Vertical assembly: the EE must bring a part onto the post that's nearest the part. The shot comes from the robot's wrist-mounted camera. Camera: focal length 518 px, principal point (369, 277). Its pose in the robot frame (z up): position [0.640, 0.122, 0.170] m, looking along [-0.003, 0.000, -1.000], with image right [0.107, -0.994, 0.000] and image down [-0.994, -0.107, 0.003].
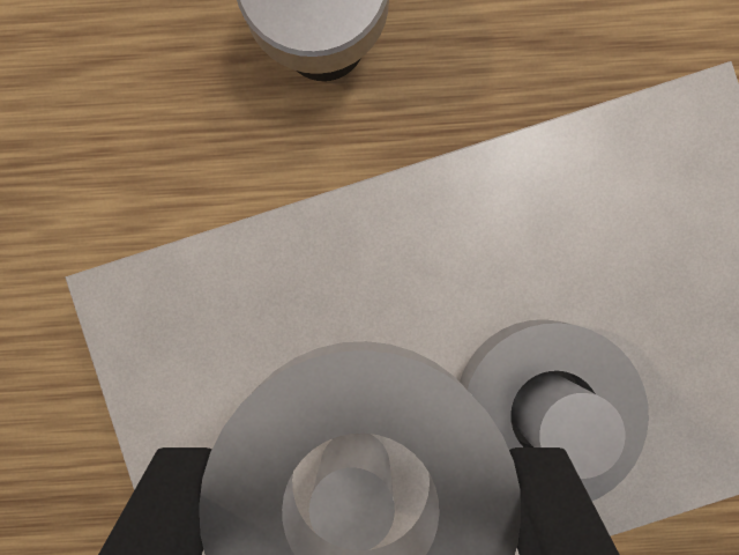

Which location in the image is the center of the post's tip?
(351, 510)

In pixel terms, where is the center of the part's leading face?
(361, 481)

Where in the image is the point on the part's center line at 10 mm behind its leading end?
(360, 506)

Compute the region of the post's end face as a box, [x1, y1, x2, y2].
[309, 467, 394, 553]

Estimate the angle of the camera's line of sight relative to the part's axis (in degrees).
22

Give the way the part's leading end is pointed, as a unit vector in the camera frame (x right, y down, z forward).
[-0.01, 0.00, 1.00]

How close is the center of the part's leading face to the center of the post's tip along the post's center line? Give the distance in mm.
30.5 mm

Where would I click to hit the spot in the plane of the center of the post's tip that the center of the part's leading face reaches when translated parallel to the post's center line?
(363, 431)

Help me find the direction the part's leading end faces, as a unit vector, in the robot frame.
[0.00, 0.01, -1.00]

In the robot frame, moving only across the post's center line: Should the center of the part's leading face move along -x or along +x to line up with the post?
-x

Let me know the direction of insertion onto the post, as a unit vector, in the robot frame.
[0.00, 0.00, -1.00]

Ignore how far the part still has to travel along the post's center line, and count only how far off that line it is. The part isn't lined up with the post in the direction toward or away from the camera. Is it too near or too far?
Too near

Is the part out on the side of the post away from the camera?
No
